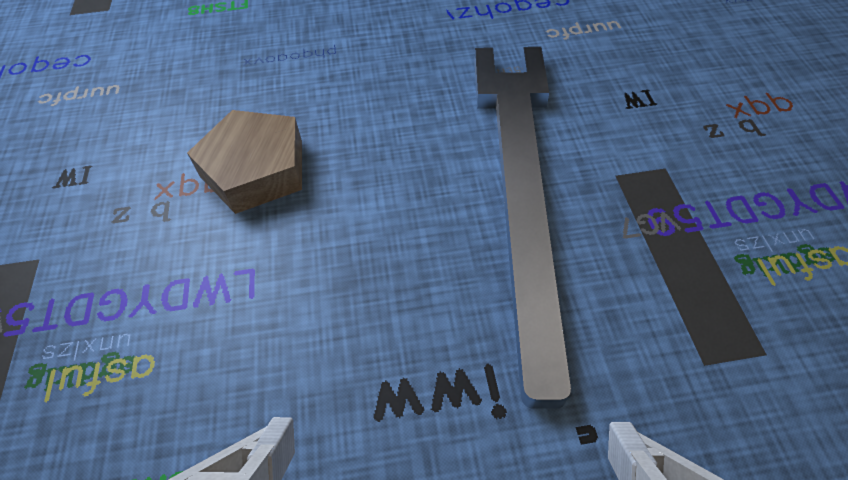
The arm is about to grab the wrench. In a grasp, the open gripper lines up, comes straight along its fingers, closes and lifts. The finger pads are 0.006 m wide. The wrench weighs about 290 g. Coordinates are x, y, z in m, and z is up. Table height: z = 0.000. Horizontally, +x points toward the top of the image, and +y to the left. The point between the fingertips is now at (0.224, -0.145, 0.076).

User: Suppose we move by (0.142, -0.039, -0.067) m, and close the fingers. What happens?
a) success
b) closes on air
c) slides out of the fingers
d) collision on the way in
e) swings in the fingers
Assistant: a

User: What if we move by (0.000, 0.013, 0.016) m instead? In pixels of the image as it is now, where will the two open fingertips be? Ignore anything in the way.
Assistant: (216, 413) and (562, 417)

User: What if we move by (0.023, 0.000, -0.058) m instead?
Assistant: (341, 419) and (556, 422)

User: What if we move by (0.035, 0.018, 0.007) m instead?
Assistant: (237, 290) and (516, 291)

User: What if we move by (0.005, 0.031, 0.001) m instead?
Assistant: (165, 413) and (468, 418)

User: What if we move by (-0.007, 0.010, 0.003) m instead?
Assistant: (241, 463) and (570, 469)
